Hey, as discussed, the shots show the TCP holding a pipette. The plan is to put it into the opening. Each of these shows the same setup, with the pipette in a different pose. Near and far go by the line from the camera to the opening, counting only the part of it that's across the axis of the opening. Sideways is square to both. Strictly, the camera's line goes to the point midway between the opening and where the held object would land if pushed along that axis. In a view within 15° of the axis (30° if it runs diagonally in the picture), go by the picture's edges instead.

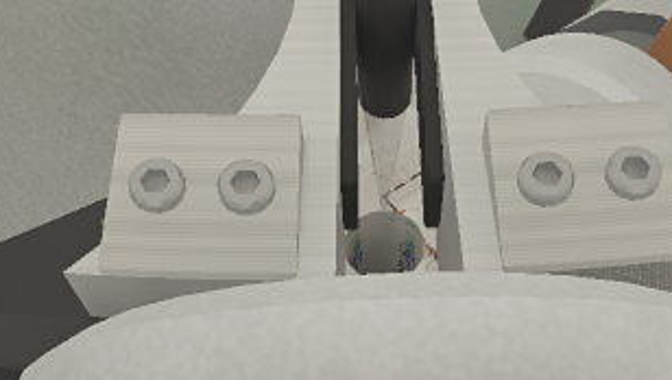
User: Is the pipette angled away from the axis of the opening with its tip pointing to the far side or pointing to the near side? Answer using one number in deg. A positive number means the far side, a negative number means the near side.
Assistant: 0.0
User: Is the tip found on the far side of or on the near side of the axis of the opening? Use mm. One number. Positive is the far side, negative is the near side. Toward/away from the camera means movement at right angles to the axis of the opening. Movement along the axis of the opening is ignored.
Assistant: 2

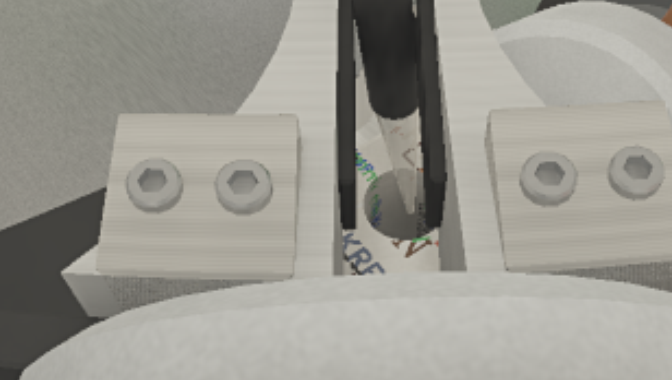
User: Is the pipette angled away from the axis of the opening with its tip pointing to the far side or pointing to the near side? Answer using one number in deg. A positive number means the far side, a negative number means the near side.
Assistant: -0.8
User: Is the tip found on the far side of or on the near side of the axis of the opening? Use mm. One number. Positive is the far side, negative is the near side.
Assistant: -3

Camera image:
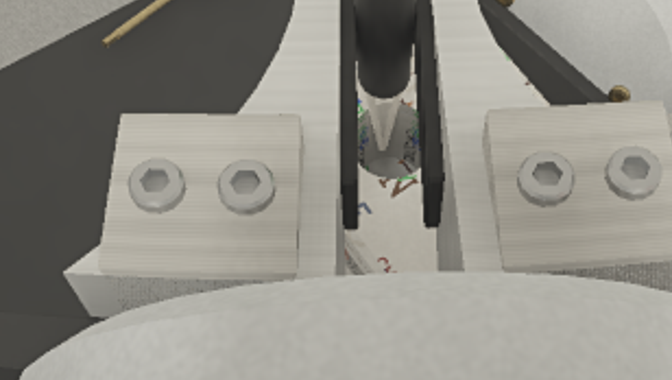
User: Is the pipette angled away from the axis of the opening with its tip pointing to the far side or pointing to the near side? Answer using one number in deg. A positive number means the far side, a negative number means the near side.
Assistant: 0.0
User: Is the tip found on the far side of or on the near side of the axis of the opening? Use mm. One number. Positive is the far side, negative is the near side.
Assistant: -1

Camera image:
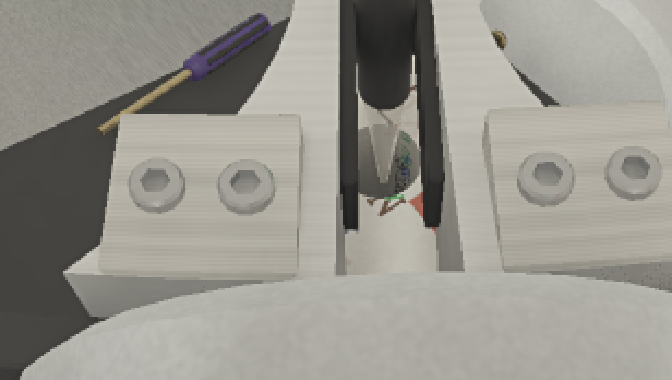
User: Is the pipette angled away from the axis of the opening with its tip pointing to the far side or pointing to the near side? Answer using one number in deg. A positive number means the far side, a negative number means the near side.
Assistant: 0.0
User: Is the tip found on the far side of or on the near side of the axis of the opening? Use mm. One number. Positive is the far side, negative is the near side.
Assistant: -4

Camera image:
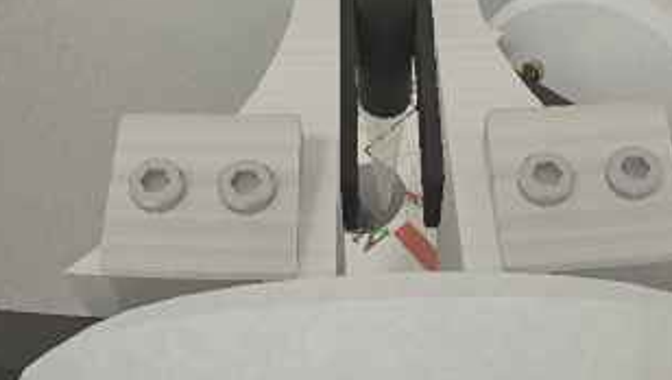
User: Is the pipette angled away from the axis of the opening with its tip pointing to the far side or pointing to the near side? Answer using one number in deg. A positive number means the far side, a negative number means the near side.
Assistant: 9.8
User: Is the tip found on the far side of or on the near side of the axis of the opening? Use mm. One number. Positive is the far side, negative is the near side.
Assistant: -5
